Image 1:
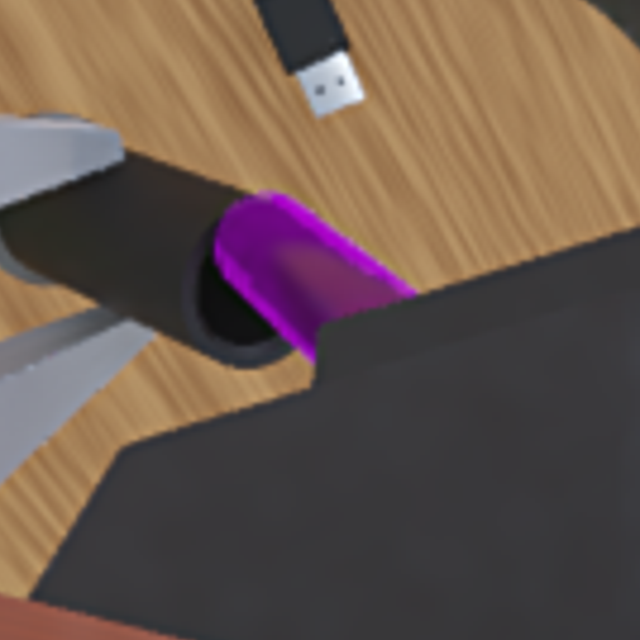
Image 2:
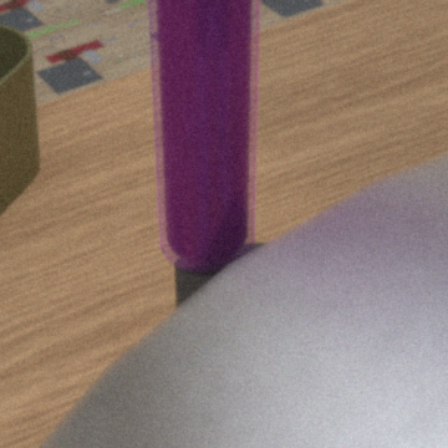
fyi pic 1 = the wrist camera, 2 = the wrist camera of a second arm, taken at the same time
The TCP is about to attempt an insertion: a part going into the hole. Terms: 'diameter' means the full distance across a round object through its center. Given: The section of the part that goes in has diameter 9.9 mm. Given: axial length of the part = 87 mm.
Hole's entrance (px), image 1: (257, 287)
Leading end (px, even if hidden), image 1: (264, 241)
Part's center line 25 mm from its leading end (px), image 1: (346, 313)
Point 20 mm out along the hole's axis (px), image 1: (381, 339)
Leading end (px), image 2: (206, 250)
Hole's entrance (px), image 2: (252, 259)
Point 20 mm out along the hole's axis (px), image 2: (249, 65)
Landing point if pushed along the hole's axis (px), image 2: (207, 262)
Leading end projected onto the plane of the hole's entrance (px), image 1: (256, 238)
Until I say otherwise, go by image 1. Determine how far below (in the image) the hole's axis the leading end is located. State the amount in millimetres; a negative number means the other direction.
-4
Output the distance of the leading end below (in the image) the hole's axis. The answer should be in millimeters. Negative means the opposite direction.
-4
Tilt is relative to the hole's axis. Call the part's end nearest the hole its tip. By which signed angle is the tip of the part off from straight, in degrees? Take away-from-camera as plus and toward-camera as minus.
+15°
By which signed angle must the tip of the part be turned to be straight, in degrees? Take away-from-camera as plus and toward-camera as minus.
-15°
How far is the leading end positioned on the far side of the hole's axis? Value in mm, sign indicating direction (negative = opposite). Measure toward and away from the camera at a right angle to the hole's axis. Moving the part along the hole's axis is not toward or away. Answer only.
-2
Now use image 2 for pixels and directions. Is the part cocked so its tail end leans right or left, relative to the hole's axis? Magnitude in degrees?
Right, 1°
